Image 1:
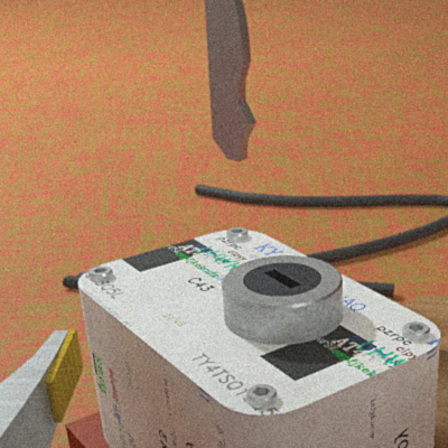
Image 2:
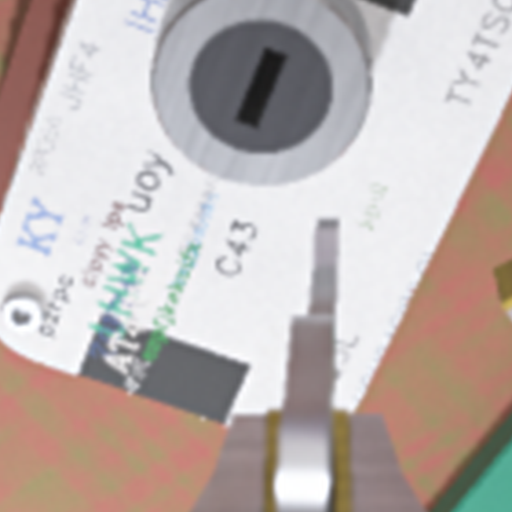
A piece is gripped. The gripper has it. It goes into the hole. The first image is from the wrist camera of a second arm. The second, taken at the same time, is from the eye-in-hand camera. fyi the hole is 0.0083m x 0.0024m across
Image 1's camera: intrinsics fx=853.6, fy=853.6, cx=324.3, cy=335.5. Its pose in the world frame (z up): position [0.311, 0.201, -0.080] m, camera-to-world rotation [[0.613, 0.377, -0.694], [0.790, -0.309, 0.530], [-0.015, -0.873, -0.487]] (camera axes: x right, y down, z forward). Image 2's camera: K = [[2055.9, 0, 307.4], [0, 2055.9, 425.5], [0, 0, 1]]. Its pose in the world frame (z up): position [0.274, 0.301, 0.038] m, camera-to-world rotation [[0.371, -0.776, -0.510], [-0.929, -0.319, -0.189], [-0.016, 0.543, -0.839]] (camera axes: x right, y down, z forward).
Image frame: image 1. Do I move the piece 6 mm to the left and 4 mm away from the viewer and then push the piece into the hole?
Not yet. That move goes the wrong way. Roll the piece 21.8 deg clockwise, as seen from its back end. Move the piece 6 mm to the right and 4 mm away from the viewer. Then slide it straight in.
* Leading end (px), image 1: [237, 158]
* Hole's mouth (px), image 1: [282, 278]
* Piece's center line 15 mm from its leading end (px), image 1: [233, 61]
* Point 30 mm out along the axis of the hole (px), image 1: [275, 108]
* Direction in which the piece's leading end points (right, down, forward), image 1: [-0.01, 0.88, 0.47]
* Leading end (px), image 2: [327, 229]
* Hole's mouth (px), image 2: [261, 88]
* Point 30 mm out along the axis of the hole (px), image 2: [248, 233]
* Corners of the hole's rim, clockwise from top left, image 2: [264, 46], [288, 55], [257, 128], [234, 120]
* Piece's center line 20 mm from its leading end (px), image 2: [319, 344]
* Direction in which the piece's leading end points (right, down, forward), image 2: [0.04, -0.53, 0.84]
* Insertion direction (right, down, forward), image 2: [0.02, -0.54, 0.84]
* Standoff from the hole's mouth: 23 mm
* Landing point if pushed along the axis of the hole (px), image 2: [329, 118]
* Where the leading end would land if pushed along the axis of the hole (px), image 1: [246, 289]

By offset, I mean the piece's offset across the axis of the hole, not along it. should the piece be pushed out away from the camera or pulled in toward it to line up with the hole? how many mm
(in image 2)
pulled in toward the camera, 3 mm

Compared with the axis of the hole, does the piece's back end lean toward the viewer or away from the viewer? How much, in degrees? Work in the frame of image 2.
Toward, 0.5 deg

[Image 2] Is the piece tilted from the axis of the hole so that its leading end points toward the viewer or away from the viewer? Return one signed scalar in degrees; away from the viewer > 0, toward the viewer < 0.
0.5
